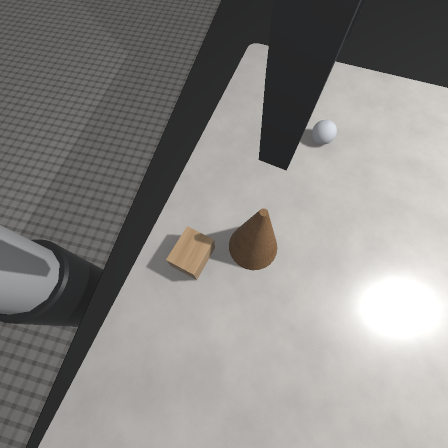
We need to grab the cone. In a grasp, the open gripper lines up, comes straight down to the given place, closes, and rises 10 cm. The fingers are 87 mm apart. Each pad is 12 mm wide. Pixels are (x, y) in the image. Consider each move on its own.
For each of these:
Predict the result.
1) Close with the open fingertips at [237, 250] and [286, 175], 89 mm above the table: It's held firmly, and lifts cleanly.
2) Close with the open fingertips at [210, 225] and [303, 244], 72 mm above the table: It slips out as the fingers close.
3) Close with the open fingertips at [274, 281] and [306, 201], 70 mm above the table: The fingers miss it, and close on air.
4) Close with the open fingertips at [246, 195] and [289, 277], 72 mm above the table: It's held firmly, and lifts cleanly.
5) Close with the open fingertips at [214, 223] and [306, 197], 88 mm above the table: It's held firmly, and lifts cleanly.
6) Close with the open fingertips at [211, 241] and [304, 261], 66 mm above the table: The fingers miss it, and close on air.
